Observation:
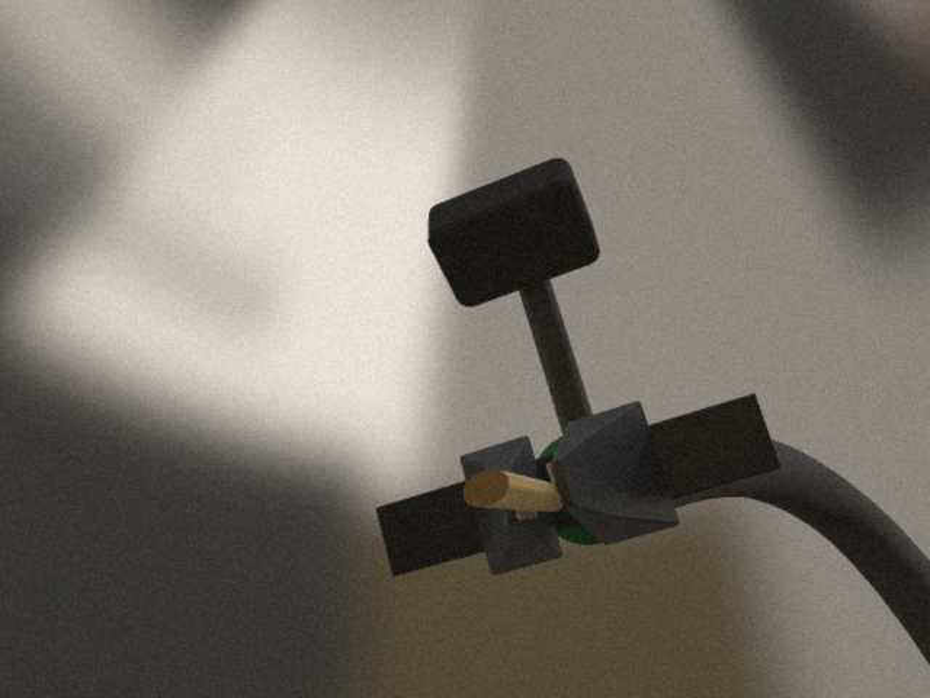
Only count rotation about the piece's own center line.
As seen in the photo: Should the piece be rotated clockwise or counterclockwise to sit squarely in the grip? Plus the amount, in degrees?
9 degrees clockwise
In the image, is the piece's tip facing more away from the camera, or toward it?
toward
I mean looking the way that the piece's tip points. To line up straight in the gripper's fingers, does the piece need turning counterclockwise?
yes
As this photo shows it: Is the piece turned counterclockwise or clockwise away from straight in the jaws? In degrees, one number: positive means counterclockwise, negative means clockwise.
9
